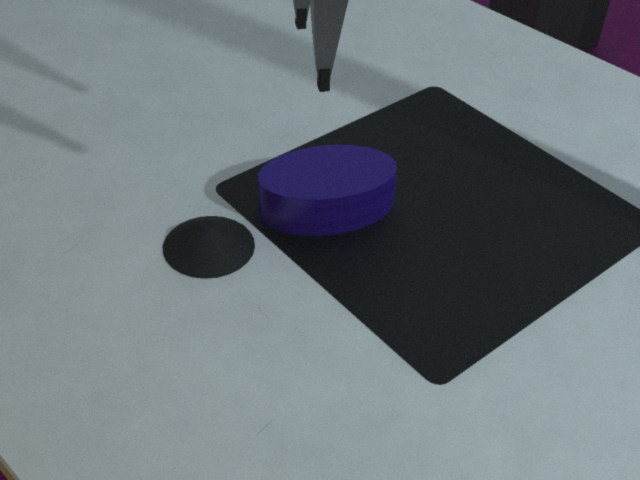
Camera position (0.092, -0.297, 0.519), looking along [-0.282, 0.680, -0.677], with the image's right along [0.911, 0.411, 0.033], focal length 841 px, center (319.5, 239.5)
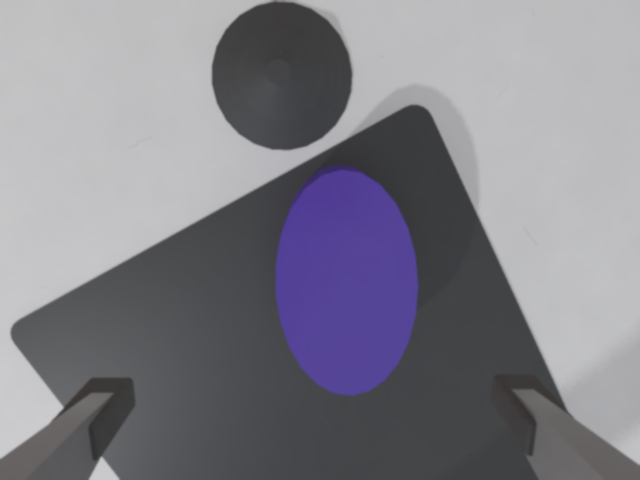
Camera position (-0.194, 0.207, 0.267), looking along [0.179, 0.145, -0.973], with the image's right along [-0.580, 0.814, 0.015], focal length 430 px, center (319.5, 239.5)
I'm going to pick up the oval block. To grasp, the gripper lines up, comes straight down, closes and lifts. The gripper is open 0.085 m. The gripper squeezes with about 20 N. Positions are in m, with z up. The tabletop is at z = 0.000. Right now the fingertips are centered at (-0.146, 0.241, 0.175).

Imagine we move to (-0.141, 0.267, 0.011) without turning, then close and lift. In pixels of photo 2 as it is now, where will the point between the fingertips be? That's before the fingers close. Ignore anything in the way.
(342, 267)

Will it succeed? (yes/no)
yes
